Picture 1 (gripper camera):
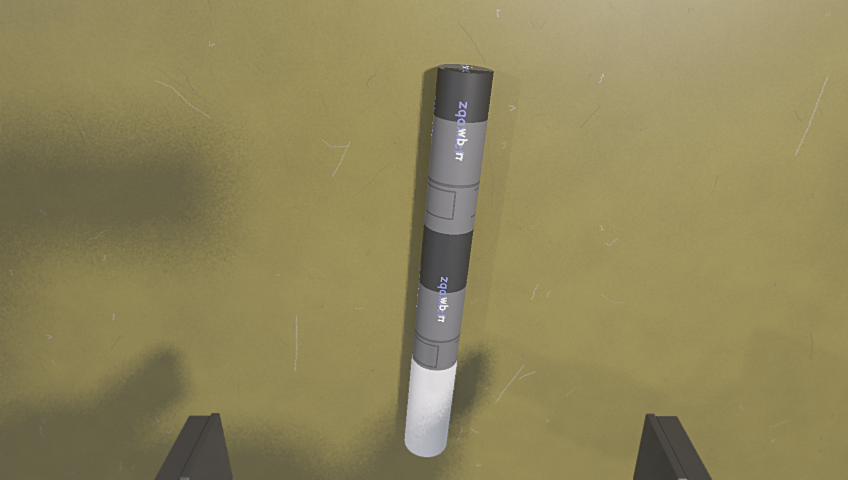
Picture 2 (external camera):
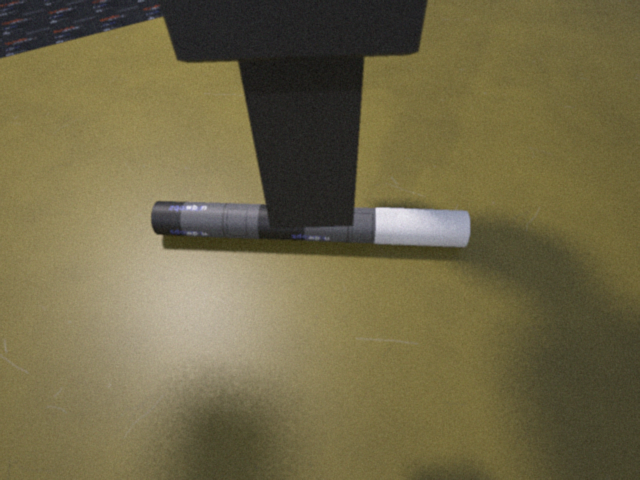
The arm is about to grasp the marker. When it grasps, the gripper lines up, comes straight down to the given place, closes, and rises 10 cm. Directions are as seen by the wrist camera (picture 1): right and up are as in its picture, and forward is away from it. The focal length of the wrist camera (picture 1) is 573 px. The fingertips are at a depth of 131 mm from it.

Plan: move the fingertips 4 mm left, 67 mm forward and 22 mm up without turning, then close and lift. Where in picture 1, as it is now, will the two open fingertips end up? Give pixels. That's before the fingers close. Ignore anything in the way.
[283, 313] and [555, 313]

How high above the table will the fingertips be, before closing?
7 mm

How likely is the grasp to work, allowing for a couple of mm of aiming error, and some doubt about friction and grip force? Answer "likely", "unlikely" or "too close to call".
too close to call

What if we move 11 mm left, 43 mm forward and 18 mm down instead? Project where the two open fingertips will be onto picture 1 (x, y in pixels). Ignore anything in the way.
[241, 452] and [550, 452]
